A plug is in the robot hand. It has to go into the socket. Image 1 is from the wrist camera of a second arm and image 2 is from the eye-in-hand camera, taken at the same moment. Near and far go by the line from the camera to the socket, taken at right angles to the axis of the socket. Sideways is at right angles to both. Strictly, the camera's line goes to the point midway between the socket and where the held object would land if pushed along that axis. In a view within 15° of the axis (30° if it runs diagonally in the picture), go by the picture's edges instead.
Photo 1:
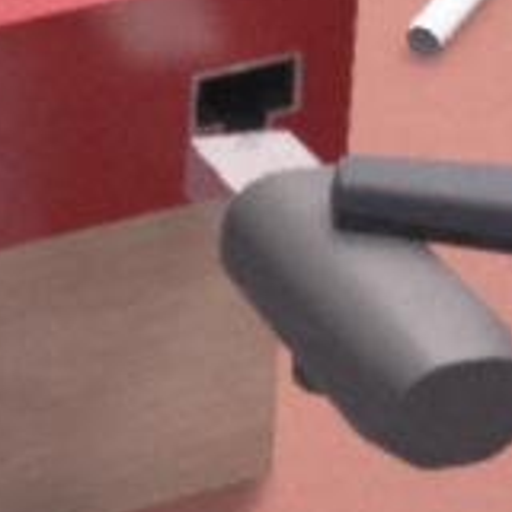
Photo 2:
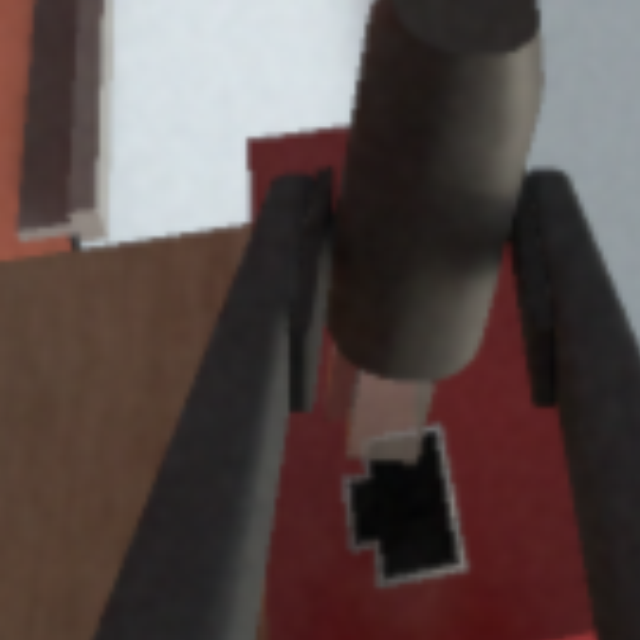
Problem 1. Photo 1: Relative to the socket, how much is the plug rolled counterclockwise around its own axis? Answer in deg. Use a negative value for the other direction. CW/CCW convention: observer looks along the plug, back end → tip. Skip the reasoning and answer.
-9.1

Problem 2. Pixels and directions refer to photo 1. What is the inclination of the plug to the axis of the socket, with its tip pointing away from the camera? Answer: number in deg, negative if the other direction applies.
+7.7

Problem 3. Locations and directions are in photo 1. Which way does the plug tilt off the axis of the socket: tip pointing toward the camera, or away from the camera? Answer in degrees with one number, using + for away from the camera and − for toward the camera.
+7.7

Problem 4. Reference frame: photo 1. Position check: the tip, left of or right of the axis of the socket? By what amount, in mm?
5 mm left

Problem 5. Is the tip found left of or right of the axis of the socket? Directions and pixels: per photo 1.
Left

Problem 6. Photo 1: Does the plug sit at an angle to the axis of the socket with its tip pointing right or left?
Left

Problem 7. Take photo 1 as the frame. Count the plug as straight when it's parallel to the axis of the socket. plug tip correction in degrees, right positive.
4.4

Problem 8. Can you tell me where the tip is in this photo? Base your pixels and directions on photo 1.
(234, 161)

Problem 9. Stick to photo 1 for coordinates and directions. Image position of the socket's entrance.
(245, 93)

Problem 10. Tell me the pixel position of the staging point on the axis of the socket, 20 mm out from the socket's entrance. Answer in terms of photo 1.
(323, 198)

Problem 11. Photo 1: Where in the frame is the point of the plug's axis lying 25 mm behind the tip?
(336, 273)

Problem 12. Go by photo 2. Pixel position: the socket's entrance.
(411, 501)

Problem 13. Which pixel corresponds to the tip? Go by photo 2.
(381, 398)

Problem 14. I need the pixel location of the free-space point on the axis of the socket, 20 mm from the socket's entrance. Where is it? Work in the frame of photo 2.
(408, 371)

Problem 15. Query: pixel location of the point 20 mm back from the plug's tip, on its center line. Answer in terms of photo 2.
(411, 257)

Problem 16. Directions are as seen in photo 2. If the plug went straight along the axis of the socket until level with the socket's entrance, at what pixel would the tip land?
(383, 451)

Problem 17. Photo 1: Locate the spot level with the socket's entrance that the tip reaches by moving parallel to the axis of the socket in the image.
(203, 117)
